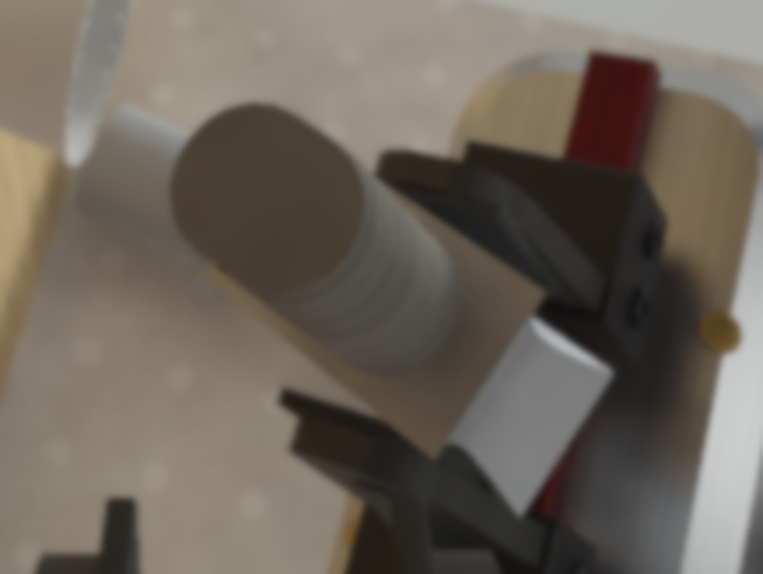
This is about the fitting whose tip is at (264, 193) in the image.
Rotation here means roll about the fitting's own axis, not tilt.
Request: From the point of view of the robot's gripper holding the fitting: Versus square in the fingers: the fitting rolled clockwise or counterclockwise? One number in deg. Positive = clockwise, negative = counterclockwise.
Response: -20
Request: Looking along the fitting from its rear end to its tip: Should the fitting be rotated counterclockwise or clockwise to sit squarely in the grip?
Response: Clockwise
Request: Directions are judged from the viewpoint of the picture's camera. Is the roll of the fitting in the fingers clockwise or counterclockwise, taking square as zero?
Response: Clockwise
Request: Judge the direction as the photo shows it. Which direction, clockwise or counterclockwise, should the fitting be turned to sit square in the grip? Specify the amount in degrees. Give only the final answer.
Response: Counterclockwise, 20°
